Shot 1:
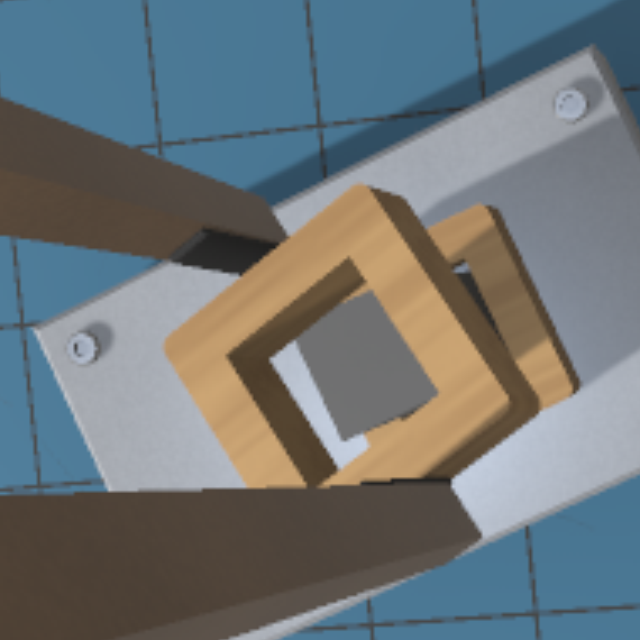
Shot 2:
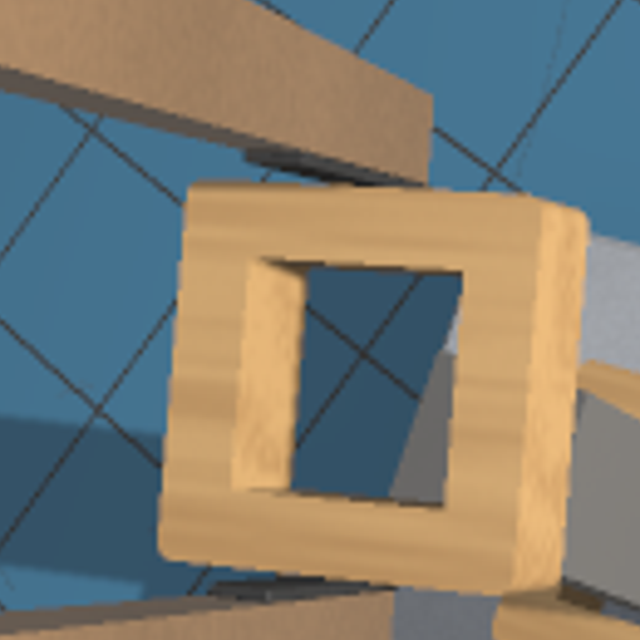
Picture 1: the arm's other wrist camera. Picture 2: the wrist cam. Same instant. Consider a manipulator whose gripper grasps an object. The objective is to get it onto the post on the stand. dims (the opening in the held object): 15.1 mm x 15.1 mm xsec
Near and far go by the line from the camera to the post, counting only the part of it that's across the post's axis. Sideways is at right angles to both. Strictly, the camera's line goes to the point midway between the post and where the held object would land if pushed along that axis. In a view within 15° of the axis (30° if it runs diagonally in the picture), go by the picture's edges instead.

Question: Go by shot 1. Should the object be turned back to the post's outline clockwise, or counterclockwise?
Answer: clockwise

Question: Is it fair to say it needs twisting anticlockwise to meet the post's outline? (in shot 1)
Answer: No
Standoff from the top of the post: 10.8 mm

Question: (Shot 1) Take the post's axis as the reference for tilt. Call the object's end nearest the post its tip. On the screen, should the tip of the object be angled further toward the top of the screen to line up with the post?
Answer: Yes

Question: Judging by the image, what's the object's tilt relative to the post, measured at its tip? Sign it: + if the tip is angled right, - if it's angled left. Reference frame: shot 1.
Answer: 11°

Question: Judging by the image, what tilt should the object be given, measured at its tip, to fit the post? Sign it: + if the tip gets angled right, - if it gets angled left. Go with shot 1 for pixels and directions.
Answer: -11°
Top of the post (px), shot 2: x=484, y=454

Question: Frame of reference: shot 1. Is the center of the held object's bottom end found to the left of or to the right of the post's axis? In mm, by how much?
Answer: 2.5 mm right

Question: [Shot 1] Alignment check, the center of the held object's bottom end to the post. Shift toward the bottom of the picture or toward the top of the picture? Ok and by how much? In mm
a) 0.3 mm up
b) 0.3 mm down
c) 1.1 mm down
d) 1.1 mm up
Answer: d

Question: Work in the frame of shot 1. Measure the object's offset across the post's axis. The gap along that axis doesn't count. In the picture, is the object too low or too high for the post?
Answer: It's too low in the picture.
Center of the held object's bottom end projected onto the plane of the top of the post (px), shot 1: x=394, y=370
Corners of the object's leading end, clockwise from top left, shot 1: x=205, y=348, x=400, y=190, x=547, y=408, x=339, y=563
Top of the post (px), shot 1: x=370, y=359
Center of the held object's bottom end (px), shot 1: x=370, y=377
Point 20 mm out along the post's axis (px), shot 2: x=346, y=390
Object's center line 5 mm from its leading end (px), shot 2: x=370, y=383
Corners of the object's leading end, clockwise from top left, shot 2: x=249, y=191, x=591, y=209, x=561, y=591, x=219, y=554
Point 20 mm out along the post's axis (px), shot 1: x=320, y=371
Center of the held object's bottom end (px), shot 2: x=401, y=386
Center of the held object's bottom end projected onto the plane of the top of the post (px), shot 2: x=472, y=420

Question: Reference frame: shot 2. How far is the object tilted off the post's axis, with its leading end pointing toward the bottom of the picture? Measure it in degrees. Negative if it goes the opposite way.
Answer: -8

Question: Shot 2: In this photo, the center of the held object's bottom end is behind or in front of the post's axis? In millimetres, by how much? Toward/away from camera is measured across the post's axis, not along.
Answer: 2.0 mm behind

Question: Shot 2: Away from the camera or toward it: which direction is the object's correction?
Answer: Toward the camera.

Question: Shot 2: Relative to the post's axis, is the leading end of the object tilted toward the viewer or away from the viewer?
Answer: Away

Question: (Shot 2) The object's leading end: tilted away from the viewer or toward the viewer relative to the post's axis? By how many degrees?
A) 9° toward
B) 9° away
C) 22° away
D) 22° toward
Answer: B
